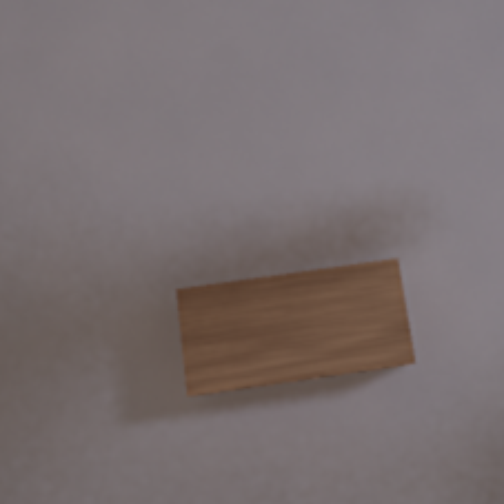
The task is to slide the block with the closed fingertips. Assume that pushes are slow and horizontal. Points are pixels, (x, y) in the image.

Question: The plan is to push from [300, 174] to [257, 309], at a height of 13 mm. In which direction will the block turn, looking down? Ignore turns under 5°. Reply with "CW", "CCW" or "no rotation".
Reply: CCW
